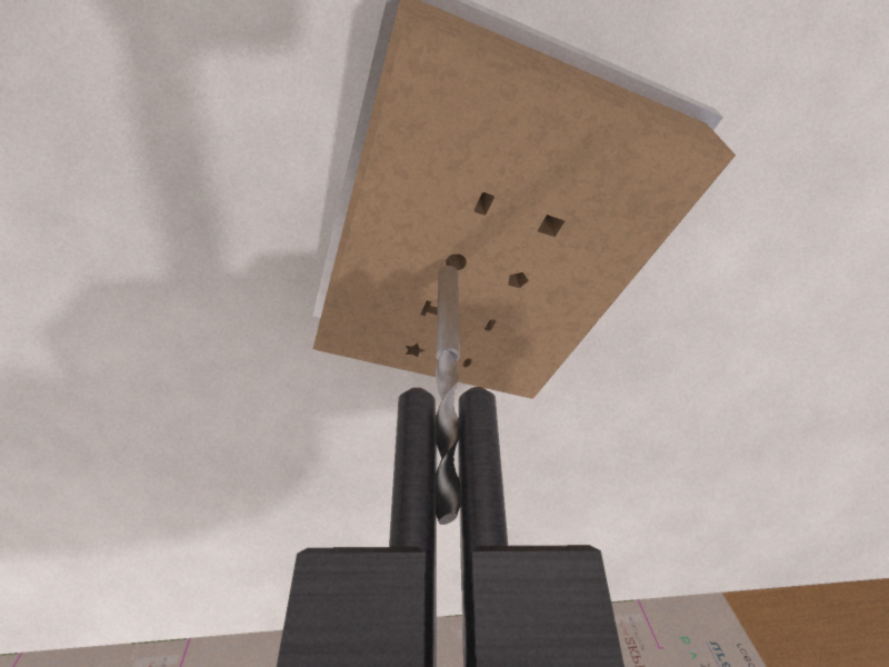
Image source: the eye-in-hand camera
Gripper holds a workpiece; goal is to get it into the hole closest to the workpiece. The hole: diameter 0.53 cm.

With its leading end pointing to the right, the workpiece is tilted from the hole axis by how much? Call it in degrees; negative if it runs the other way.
1

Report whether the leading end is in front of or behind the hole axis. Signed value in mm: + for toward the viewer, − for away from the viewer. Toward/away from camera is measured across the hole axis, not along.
-0.4

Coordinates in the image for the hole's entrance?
(456, 262)

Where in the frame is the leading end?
(448, 272)

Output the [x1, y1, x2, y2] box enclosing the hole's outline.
[445, 253, 466, 270]

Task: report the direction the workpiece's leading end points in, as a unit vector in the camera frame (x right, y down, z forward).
[0.01, -0.73, 0.69]

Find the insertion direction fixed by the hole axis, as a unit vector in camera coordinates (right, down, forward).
[-0.01, -0.72, 0.69]

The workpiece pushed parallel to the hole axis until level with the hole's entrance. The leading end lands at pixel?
(448, 263)

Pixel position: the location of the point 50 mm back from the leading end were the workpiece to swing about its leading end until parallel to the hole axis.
(451, 453)
